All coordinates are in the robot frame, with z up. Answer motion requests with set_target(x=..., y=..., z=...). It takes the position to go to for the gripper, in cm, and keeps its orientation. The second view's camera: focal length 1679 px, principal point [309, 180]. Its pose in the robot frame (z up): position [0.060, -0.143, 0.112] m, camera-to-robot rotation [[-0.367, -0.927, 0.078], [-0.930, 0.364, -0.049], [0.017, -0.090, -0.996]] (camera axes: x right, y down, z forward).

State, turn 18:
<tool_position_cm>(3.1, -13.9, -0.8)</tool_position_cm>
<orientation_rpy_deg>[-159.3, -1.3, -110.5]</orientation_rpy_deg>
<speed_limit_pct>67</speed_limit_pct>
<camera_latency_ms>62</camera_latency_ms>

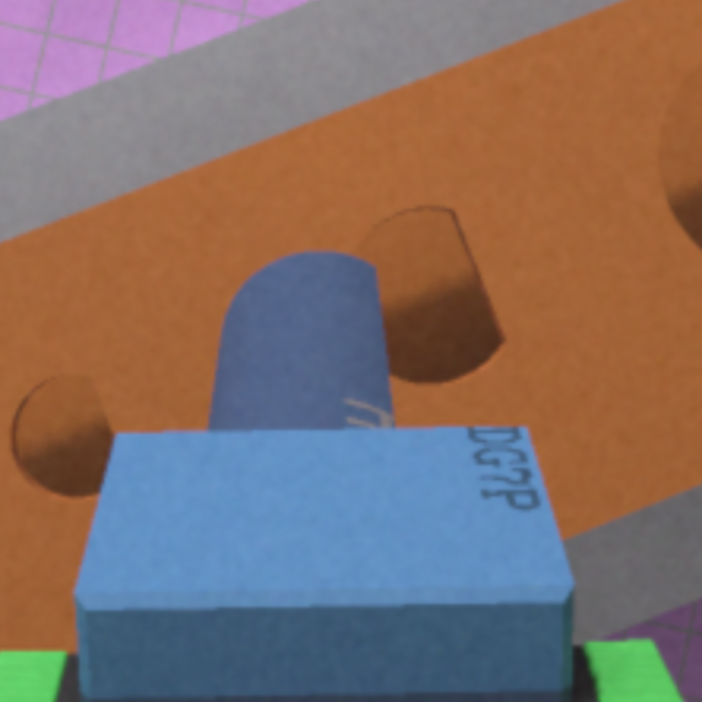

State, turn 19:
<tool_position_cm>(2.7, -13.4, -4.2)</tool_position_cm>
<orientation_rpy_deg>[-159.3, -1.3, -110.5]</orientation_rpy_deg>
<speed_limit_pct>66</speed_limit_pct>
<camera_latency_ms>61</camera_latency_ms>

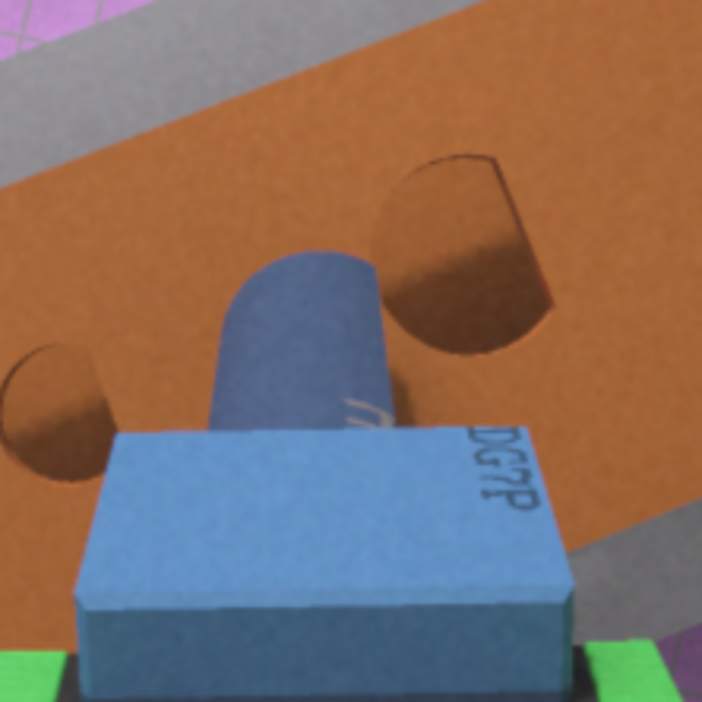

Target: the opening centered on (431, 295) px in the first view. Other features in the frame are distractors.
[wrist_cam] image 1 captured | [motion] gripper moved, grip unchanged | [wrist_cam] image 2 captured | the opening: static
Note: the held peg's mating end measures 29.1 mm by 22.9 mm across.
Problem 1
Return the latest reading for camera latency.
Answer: 61 ms

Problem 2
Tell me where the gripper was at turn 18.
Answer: (3.1, -13.9, -0.8)

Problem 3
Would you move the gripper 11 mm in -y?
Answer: set_target(x=2.7, y=-14.5, z=-4.2)
